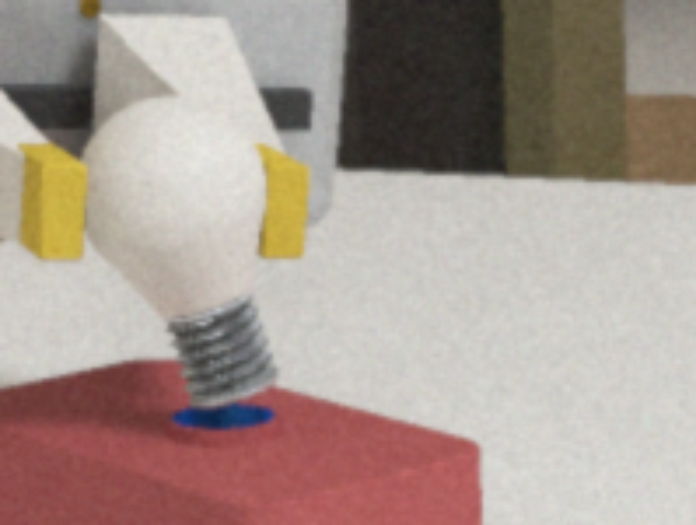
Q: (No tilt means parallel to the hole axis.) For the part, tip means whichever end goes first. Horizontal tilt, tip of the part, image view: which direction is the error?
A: Right
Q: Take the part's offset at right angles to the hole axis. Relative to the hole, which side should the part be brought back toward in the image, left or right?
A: Left
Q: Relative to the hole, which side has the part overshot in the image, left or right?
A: Right
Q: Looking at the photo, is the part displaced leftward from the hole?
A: No
